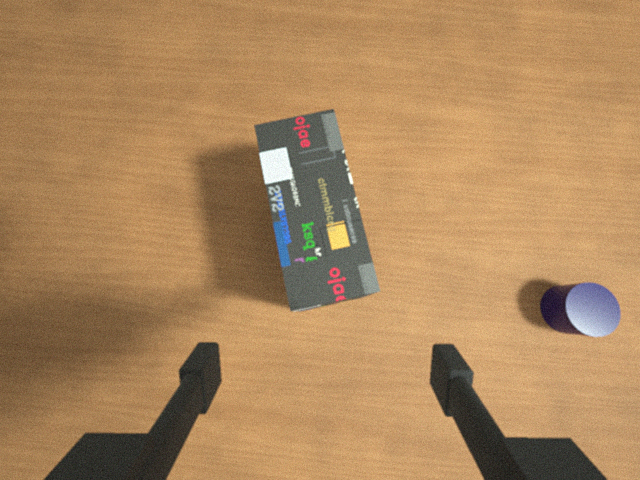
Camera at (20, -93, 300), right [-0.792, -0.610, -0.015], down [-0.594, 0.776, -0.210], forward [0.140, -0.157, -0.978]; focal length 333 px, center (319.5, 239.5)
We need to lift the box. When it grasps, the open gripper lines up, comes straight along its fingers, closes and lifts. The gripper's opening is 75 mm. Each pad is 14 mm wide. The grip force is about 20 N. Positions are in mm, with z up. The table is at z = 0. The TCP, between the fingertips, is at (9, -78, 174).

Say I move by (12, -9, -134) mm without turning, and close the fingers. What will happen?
A finger catches its edge, and pushes it aside.

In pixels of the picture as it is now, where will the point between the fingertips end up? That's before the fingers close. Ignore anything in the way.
(319, 316)

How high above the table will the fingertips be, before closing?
40 mm

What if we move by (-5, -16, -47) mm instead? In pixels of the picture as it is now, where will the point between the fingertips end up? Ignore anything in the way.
(351, 328)

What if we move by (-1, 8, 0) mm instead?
(314, 384)
